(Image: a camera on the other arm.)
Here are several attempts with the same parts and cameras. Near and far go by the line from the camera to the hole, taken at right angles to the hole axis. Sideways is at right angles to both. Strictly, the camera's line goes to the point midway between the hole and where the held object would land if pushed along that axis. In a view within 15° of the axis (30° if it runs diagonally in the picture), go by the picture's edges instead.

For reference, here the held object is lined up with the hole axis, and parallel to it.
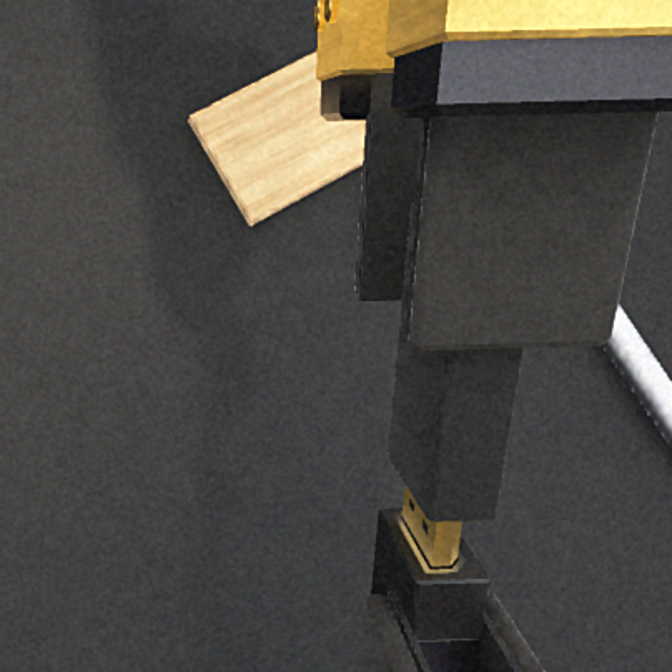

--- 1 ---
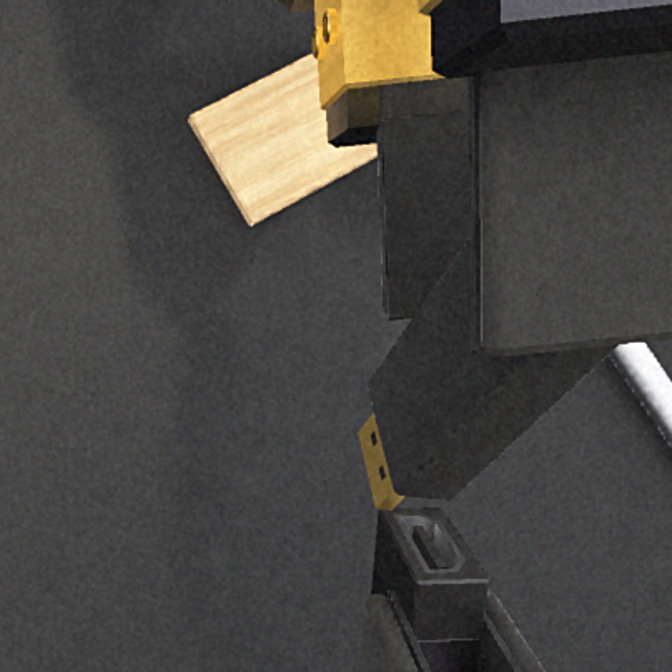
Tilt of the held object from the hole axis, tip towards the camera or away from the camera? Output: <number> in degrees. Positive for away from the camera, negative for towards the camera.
24
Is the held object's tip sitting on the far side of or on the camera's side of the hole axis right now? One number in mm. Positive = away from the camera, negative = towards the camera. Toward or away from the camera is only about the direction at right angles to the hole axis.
5
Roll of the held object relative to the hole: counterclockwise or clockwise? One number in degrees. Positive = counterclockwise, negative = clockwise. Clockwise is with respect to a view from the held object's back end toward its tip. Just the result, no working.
5
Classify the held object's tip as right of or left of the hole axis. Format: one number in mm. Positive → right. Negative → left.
-9
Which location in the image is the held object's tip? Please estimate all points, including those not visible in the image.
[378, 471]
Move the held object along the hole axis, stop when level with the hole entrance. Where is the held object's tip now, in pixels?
[375, 514]
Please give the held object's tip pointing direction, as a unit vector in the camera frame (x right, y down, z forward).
[-0.24, 0.60, 0.76]

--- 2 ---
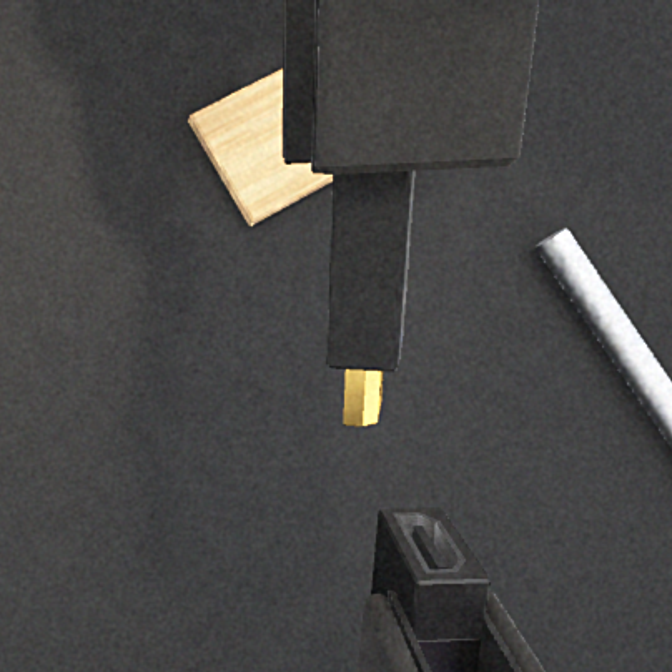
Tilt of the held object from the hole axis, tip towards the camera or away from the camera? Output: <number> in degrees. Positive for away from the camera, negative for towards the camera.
-2
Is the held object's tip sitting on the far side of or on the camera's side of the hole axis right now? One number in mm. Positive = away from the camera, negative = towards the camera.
2
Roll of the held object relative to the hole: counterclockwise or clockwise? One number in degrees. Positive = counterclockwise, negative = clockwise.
-19
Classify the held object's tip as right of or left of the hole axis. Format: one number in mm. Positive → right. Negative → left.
-11
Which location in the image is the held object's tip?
[363, 410]
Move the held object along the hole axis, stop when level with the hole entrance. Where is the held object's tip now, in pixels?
[355, 523]
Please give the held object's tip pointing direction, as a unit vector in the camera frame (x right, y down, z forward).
[0.03, 0.94, 0.33]

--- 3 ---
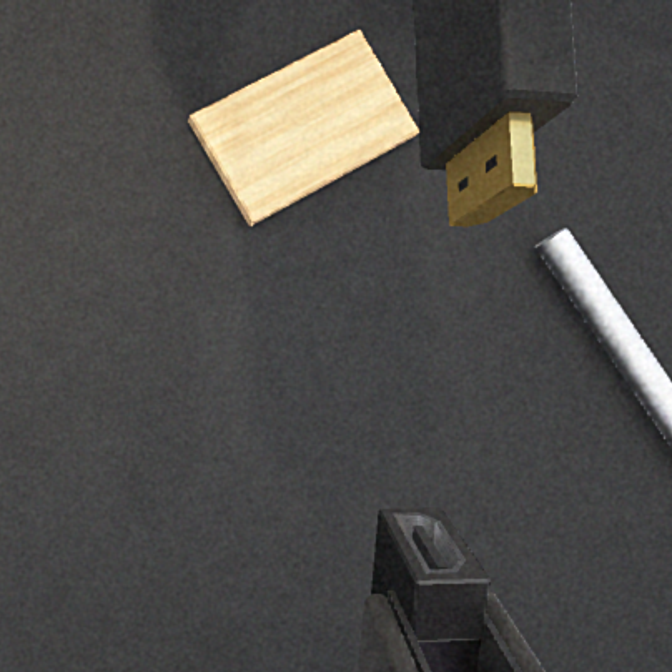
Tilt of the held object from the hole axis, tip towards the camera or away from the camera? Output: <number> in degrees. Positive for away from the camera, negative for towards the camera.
-25
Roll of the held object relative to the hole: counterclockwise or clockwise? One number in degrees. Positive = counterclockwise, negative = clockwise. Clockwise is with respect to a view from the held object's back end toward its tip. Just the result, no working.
9
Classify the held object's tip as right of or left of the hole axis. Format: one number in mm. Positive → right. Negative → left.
3
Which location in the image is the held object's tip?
[495, 208]
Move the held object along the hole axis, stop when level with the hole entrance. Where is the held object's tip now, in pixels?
[450, 542]
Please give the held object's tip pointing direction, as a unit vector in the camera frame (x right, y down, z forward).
[0.02, 1.00, -0.09]

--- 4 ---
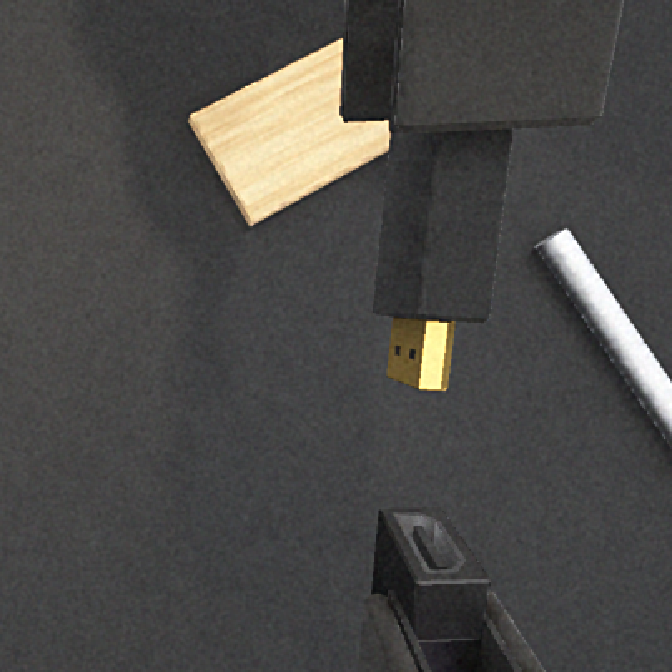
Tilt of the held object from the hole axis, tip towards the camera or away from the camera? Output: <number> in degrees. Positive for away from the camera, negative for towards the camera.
-14
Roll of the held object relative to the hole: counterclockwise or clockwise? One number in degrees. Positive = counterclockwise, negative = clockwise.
0
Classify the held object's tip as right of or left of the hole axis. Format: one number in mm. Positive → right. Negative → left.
-4
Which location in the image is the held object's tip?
[417, 384]
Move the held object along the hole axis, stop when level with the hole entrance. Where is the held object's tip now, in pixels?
[401, 540]
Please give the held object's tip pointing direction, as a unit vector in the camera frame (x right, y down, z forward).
[-0.06, 0.99, 0.15]

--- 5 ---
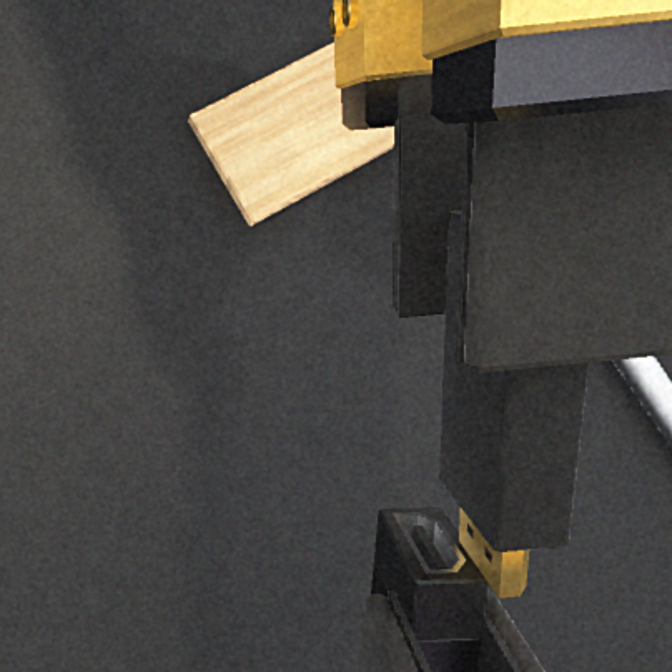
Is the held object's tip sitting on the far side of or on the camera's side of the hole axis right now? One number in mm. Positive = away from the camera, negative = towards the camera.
-4
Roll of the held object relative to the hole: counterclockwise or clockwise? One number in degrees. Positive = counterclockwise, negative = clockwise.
0
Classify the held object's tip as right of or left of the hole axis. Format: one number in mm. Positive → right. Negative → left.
9
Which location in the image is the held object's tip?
[493, 567]
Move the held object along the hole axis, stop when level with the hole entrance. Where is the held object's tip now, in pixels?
[493, 569]
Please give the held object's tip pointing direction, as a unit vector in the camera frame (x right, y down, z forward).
[0.10, 0.93, 0.35]

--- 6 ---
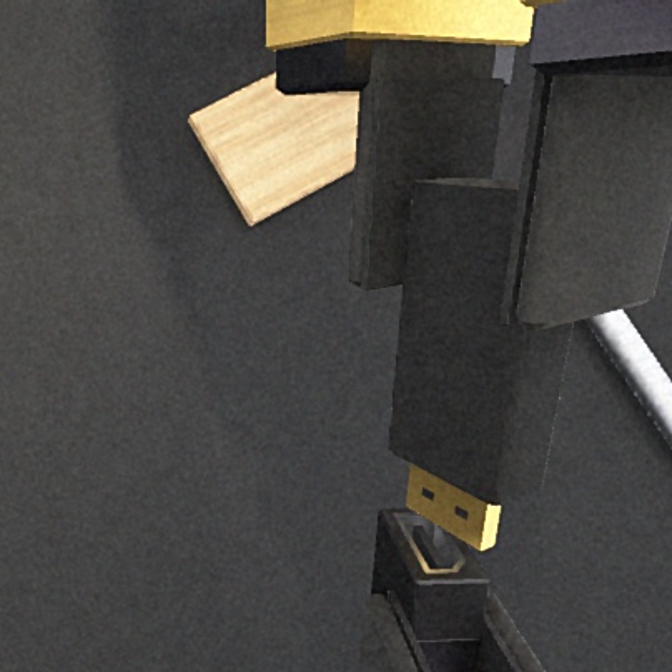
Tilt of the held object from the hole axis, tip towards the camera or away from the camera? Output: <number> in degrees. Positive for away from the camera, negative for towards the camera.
0
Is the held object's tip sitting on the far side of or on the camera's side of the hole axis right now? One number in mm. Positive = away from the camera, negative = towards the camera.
0
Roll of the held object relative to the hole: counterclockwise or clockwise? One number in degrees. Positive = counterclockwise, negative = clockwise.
28
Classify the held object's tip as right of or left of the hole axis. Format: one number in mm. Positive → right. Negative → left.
3
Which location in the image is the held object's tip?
[451, 524]
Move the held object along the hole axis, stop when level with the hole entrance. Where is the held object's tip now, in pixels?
[449, 544]
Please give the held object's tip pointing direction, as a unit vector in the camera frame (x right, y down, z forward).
[0.02, 0.93, 0.37]

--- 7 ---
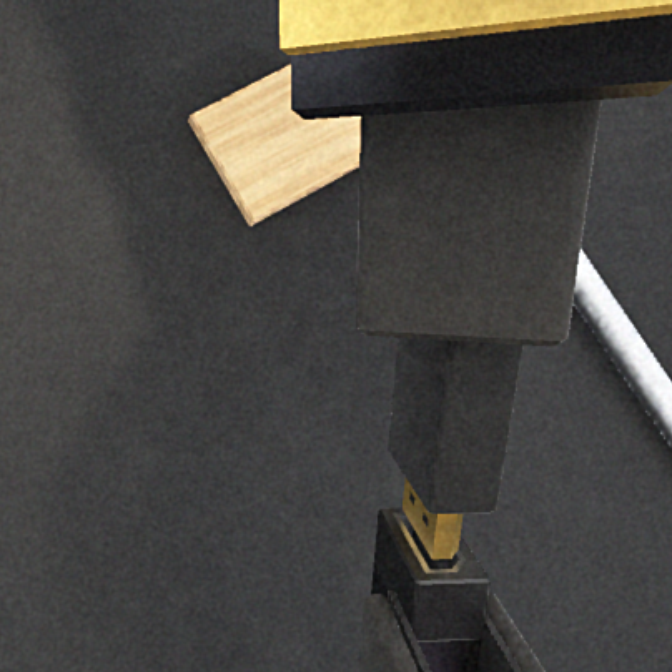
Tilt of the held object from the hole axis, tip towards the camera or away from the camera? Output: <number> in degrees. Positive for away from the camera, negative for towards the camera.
0
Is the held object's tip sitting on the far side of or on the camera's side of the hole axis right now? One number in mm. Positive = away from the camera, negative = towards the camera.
0
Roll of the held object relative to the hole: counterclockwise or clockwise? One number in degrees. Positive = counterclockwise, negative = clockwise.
0
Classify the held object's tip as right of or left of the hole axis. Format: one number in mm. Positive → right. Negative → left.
0
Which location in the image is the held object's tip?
[430, 533]
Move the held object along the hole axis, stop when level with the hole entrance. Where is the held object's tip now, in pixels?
[429, 540]
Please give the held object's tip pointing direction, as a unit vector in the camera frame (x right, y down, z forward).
[0.02, 0.93, 0.37]
